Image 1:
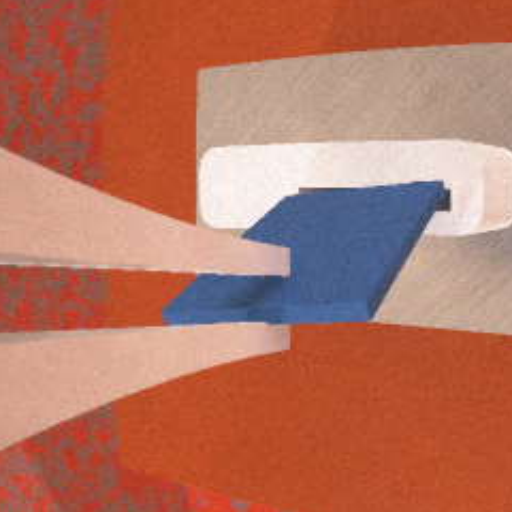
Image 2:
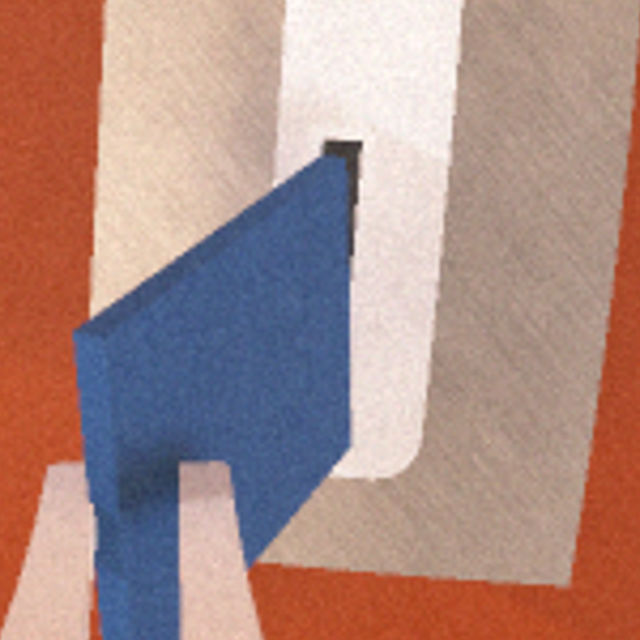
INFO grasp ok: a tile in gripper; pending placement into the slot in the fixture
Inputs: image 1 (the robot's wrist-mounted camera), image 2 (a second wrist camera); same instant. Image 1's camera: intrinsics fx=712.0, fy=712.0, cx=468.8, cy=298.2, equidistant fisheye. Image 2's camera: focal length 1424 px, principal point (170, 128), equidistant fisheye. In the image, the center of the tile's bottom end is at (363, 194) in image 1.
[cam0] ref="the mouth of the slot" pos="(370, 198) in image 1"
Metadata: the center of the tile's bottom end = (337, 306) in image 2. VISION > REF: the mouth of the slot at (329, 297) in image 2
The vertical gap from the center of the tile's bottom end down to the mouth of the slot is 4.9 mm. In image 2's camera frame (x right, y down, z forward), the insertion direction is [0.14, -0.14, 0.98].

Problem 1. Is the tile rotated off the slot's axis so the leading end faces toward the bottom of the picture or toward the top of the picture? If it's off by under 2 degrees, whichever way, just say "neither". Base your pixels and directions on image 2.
up

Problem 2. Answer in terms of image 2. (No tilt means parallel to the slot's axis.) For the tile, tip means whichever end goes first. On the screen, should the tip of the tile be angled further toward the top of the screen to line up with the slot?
No

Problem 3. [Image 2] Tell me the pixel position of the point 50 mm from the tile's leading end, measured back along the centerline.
(196, 442)

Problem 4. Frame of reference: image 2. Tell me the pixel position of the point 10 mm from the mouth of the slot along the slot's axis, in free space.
(327, 313)

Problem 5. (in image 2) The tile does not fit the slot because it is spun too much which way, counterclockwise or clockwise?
counterclockwise

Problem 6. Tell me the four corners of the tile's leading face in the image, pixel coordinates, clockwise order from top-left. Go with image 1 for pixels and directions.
(286, 195), (443, 179), (445, 193), (289, 208)

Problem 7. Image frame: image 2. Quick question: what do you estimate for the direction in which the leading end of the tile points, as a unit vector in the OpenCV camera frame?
[0.47, -0.25, 0.85]

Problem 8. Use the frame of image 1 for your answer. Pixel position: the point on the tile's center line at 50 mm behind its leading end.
(299, 267)

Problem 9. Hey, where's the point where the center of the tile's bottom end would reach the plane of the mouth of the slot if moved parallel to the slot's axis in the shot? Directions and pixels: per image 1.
(370, 193)

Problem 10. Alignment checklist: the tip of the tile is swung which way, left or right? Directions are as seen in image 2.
right

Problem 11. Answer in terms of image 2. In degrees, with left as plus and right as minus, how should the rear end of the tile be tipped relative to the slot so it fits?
-20°

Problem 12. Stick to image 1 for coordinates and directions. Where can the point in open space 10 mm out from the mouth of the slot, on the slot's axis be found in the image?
(354, 199)

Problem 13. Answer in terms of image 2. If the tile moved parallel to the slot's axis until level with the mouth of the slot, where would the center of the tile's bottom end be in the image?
(338, 298)

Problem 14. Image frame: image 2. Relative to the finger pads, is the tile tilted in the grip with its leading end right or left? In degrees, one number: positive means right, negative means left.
28

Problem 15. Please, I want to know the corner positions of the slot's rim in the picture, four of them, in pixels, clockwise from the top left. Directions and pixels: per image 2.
(321, 138), (362, 141), (335, 448), (296, 445)

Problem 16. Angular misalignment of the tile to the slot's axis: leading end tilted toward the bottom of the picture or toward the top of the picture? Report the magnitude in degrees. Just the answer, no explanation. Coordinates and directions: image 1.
up, 20 degrees

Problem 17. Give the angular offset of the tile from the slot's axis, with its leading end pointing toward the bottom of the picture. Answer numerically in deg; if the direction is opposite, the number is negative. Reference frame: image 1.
-20
